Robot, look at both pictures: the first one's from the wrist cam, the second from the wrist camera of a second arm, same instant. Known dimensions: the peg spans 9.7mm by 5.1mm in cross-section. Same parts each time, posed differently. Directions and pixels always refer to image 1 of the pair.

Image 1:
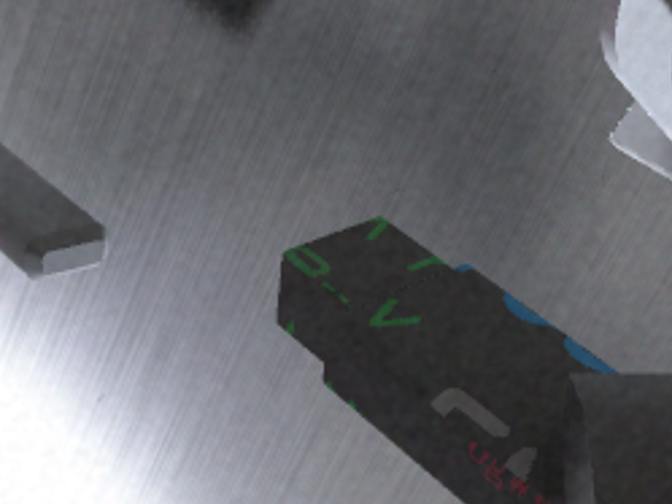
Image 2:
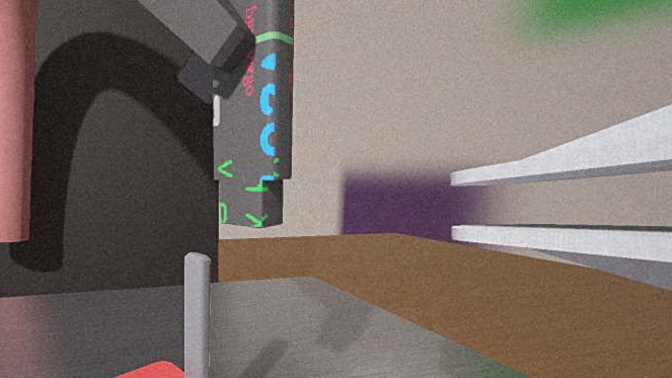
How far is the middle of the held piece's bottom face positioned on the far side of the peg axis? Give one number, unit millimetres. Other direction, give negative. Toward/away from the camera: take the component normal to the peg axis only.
17.9

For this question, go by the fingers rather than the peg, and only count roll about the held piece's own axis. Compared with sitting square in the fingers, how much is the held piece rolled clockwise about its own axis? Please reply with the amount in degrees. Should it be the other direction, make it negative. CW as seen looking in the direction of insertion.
4

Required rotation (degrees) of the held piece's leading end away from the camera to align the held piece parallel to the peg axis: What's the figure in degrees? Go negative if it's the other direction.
2

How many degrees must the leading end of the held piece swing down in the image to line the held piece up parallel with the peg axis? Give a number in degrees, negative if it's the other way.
1

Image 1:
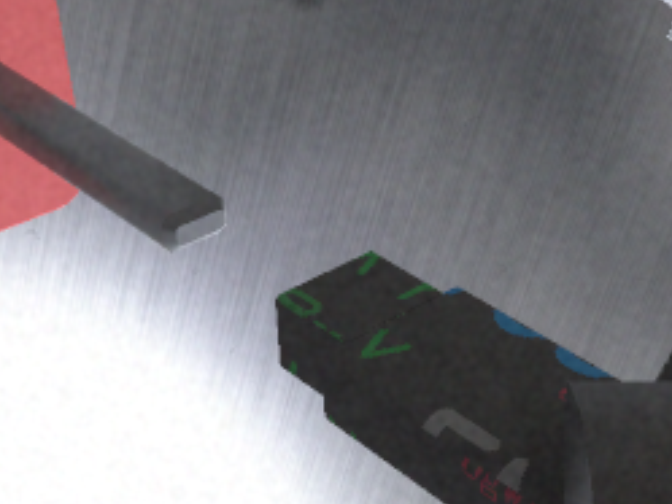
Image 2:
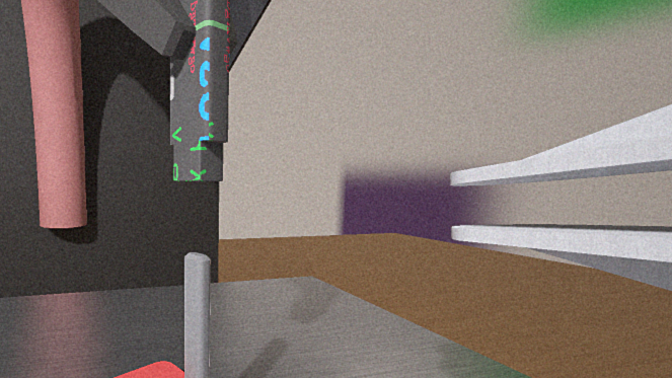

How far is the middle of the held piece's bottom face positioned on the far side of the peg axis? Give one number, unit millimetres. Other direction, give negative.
0.0

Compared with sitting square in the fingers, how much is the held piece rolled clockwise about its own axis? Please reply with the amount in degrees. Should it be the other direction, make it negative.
0

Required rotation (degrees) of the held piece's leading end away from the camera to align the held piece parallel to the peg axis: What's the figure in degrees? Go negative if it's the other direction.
0

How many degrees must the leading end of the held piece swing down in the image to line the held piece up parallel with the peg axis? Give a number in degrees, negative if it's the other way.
0
